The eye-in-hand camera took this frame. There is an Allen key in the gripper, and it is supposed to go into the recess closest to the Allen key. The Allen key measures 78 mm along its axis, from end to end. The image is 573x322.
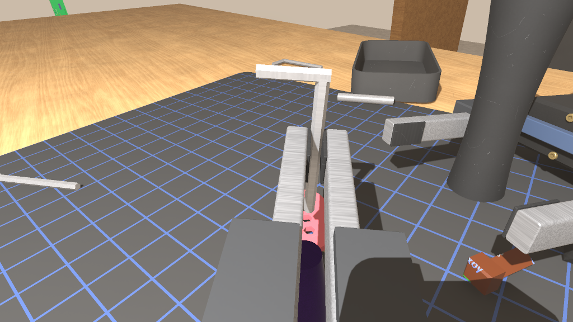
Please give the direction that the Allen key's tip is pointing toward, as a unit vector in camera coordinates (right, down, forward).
[-0.04, 0.80, 0.60]
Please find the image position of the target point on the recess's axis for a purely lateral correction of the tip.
(309, 209)
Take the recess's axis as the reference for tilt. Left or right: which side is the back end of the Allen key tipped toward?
Right
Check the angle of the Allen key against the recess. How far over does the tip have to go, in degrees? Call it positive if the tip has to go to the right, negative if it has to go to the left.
+4.9°
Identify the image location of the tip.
(308, 209)
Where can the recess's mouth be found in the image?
(309, 230)
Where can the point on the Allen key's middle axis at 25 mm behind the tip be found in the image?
(312, 173)
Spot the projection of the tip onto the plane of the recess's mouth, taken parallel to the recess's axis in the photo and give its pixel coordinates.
(309, 230)
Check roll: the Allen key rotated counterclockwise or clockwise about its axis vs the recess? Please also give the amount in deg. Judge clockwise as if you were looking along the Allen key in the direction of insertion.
Unclear from this view: somewhere between 30.0 degrees clockwise and 2.0 degrees counterclockwise. I'd look again from closer, or from another side.
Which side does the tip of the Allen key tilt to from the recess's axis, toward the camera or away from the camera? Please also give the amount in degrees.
Away, 5.7 degrees
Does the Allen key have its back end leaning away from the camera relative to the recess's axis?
No
